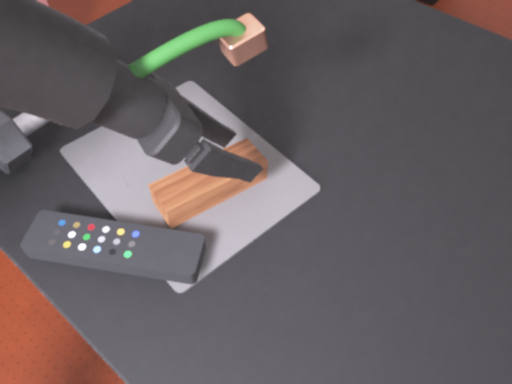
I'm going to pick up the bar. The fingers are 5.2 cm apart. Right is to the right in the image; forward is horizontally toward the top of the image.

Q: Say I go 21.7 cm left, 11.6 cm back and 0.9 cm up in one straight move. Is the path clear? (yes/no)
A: yes
